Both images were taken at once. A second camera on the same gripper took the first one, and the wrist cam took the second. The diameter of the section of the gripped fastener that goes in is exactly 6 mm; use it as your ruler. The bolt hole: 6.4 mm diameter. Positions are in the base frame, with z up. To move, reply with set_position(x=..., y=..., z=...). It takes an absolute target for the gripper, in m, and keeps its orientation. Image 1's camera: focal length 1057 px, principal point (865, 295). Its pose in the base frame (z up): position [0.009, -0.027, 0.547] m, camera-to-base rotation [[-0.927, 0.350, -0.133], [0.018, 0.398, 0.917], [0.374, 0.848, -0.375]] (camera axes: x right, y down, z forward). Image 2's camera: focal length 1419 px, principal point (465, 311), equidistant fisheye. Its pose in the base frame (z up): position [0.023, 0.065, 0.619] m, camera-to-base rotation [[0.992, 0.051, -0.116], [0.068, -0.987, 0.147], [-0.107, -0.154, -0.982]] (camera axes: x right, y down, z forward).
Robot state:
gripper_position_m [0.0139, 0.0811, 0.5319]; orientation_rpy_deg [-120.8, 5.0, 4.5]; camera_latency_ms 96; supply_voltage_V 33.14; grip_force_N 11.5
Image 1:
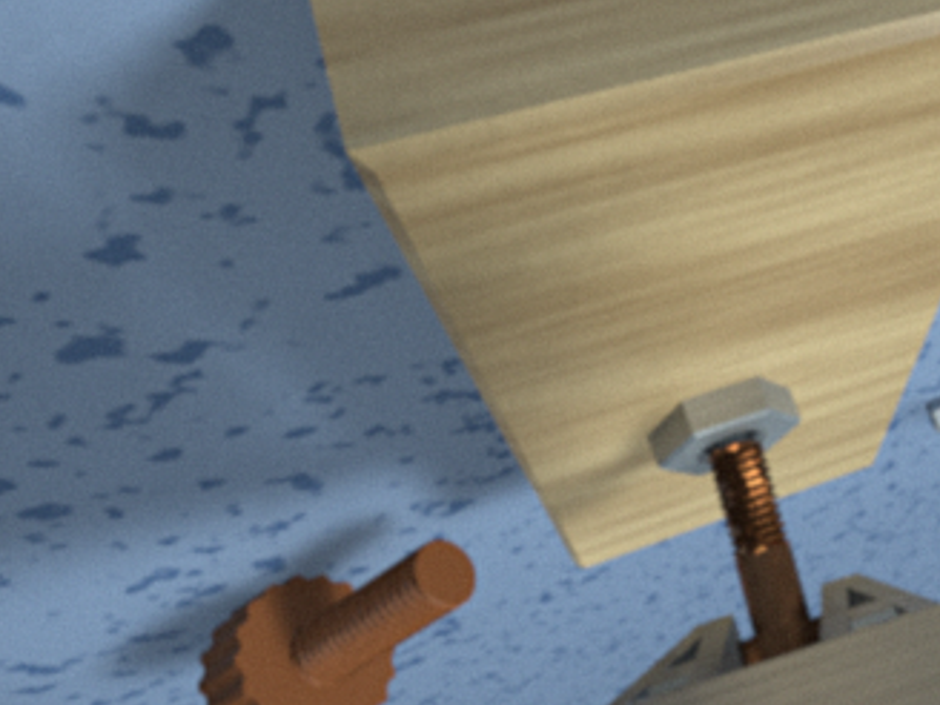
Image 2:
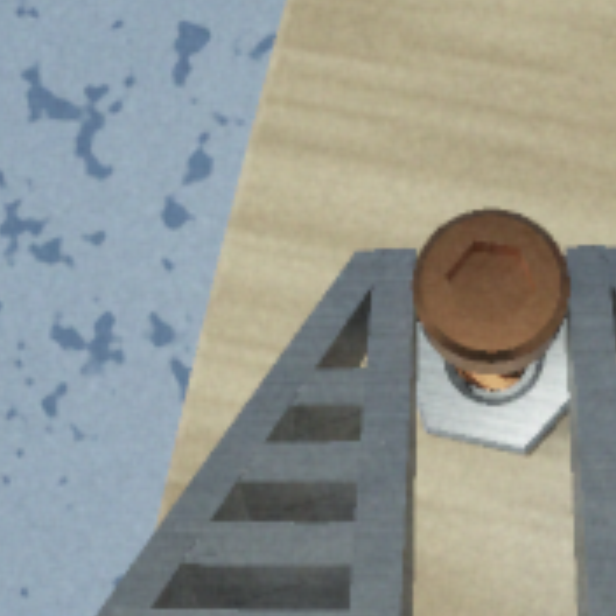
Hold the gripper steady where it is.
set_position(x=0.0139, y=0.0811, z=0.5319)
